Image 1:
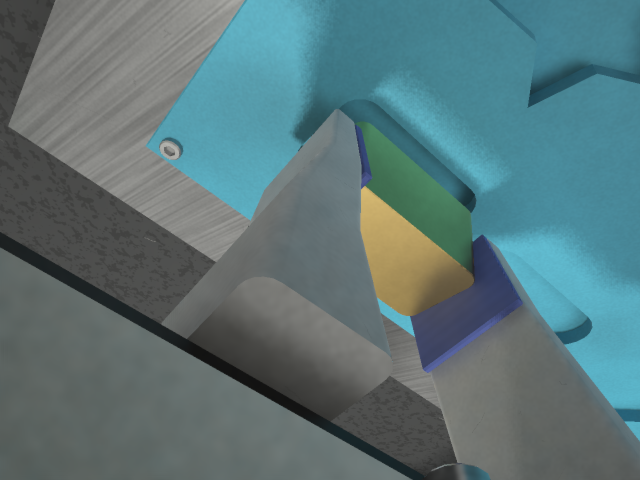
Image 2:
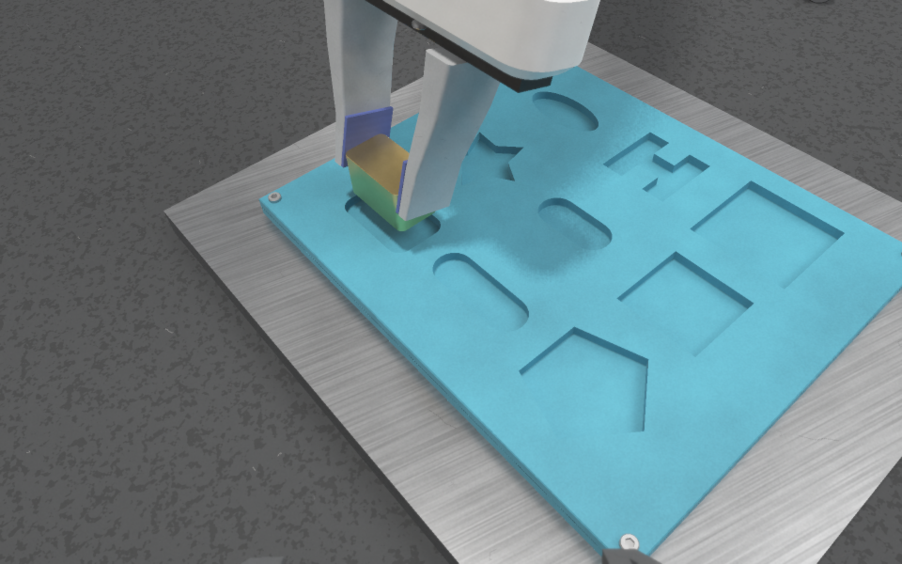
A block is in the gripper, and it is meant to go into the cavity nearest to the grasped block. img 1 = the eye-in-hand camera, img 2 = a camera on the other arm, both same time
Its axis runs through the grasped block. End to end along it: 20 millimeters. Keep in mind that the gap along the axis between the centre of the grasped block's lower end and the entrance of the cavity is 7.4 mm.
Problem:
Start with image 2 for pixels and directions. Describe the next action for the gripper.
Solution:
It's lined up and straight, so slide it straight in.
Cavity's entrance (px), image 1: [386, 181]
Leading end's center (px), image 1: [389, 193]
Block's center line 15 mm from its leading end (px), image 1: [384, 237]
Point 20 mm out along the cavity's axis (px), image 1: [378, 236]
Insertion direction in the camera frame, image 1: [0.18, -0.68, 0.71]
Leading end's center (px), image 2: [393, 199]
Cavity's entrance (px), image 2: [391, 215]
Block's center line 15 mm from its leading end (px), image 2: [390, 173]
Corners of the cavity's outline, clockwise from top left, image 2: [339, 205], [386, 177], [446, 226], [397, 257]
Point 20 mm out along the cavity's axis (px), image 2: [386, 180]
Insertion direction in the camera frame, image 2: [0.04, 0.64, 0.77]
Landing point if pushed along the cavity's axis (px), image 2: [395, 212]
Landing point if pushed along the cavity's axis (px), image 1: [392, 175]
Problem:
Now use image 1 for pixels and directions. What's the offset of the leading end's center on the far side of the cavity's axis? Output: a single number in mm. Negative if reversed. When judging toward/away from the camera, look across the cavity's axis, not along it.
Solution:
-2.2
